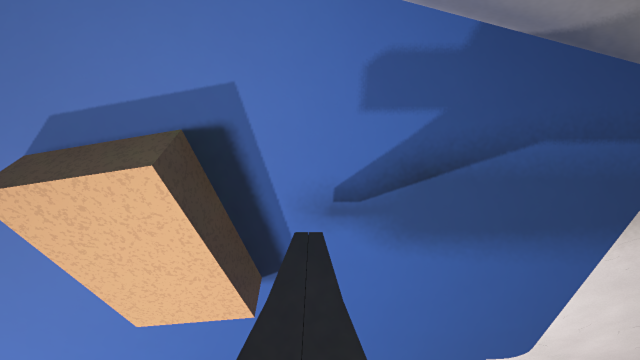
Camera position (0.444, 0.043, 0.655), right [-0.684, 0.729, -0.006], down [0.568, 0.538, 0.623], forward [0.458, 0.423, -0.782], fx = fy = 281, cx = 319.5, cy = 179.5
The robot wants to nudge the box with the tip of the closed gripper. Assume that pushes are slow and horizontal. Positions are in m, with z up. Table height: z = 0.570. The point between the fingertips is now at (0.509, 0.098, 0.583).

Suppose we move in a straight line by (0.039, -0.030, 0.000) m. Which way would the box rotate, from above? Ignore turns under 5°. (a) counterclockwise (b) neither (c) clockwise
b
